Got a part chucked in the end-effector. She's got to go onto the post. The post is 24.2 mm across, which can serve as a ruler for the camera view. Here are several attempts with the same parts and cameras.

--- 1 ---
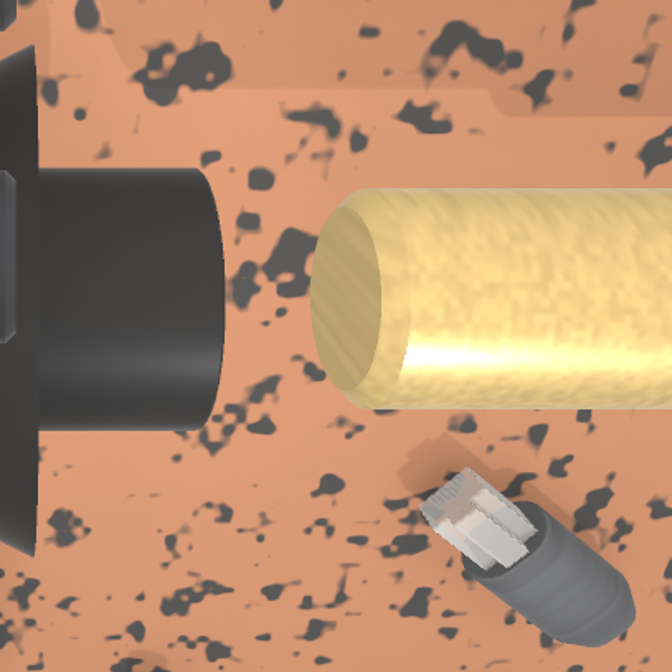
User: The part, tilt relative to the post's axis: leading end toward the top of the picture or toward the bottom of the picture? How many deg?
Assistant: 0°
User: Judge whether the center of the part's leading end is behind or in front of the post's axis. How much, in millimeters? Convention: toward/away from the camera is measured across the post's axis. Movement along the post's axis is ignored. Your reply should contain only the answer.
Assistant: 0.0 mm

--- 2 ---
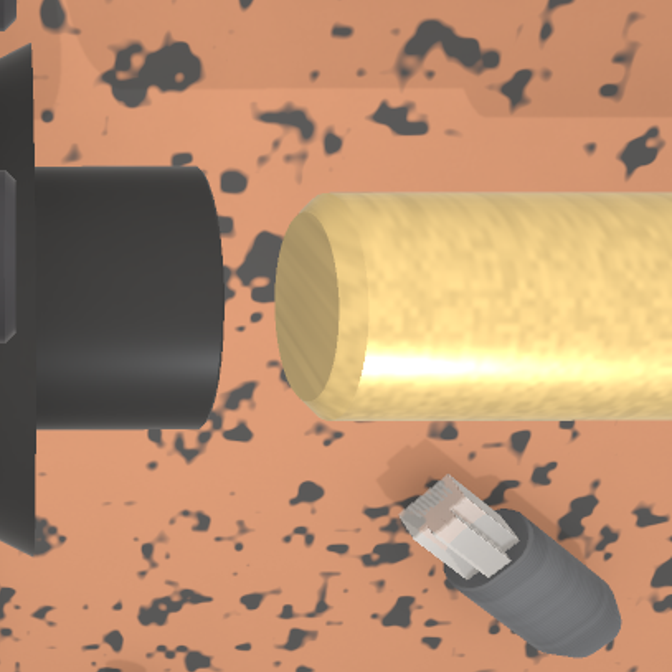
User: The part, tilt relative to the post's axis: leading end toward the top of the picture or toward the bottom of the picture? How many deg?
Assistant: 0°
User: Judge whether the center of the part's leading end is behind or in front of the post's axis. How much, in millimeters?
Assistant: behind, 2.5 mm

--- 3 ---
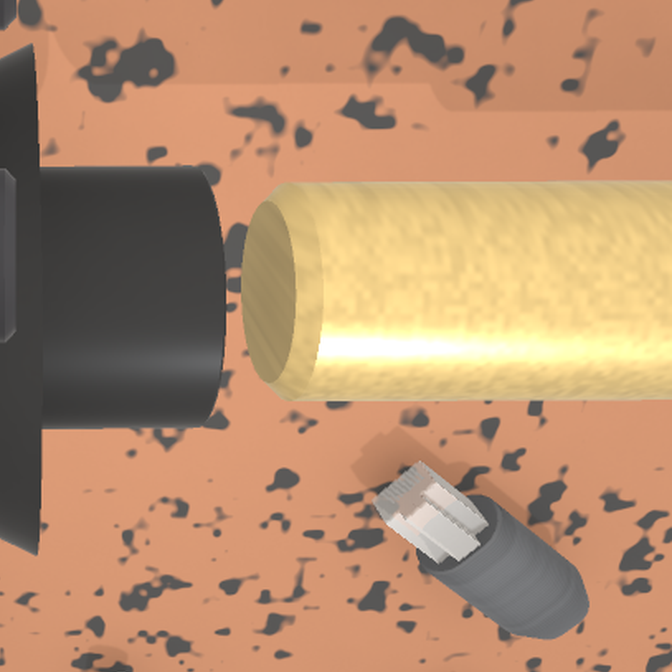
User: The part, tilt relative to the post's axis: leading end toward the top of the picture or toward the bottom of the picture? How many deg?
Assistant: 0°
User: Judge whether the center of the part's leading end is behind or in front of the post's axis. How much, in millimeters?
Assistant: in front, 0.5 mm

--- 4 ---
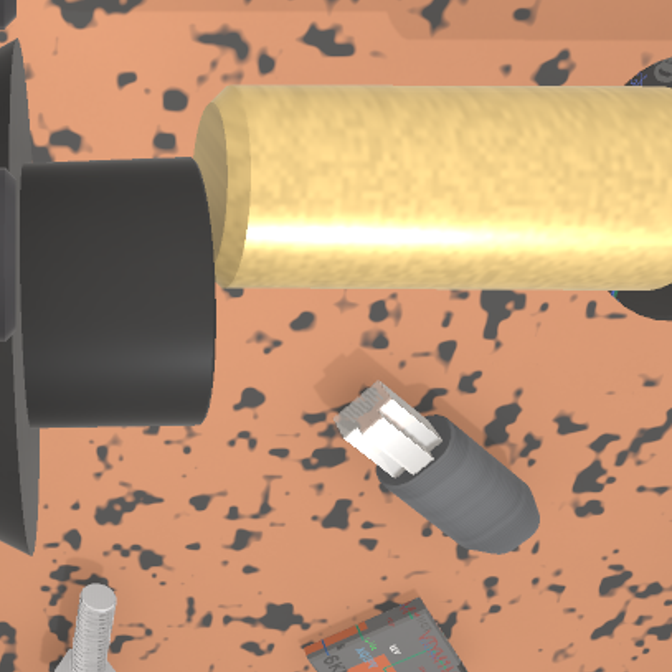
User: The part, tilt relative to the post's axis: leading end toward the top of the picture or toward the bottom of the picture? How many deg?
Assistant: up, 2°
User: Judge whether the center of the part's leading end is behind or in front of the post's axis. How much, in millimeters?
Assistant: in front, 11.3 mm

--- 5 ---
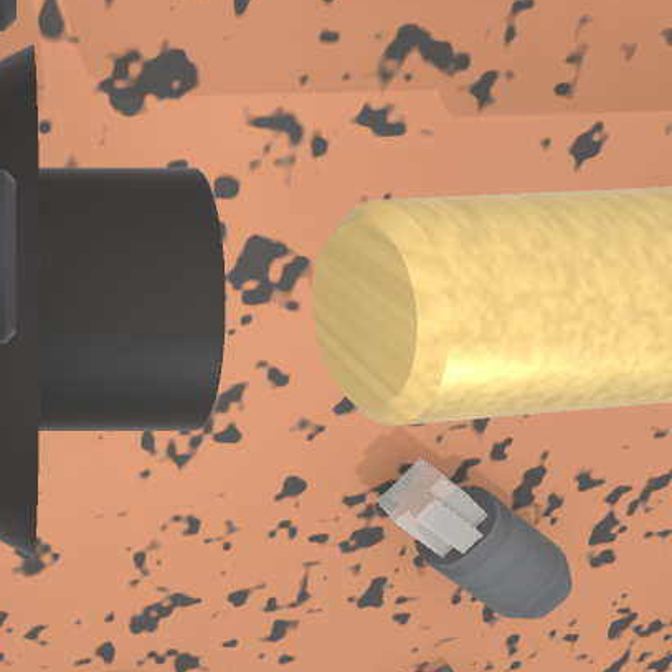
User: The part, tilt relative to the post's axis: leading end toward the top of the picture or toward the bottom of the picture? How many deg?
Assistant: down, 4°
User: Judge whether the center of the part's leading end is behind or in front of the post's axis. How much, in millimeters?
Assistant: behind, 4.8 mm

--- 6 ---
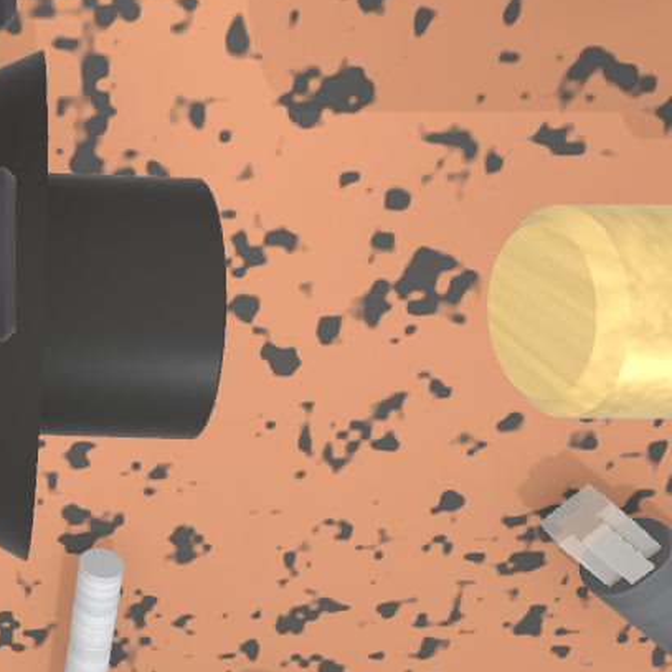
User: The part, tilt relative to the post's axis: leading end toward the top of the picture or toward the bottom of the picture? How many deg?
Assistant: down, 2°
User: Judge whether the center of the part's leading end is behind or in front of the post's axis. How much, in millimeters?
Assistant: in front, 2.8 mm
